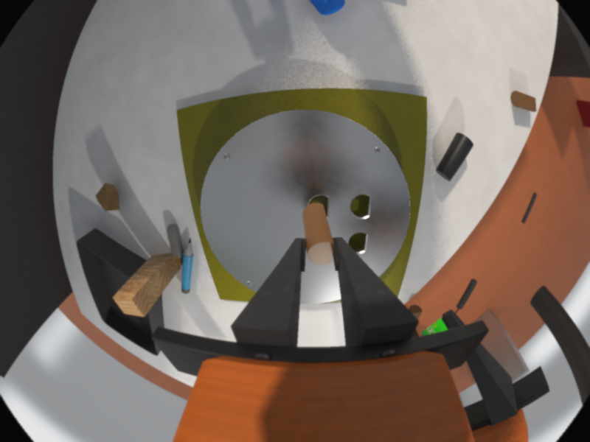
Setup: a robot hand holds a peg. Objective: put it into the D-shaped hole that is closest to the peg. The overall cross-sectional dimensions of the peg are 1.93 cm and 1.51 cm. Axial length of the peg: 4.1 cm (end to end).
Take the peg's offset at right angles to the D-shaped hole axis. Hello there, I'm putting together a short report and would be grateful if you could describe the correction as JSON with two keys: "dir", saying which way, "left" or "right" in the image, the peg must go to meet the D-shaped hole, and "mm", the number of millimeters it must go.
{"dir": "right", "mm": 5}
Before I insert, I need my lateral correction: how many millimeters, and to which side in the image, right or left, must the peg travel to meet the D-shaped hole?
5 mm, right
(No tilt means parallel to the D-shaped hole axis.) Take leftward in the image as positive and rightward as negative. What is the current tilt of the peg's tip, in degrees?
5°
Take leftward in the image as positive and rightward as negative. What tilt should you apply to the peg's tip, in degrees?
-5°
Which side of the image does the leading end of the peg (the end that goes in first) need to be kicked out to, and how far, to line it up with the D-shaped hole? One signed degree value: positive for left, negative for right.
-5°
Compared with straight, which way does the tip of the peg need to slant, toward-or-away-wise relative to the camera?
Away from the camera
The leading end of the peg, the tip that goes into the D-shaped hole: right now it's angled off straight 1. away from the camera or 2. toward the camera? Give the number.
2
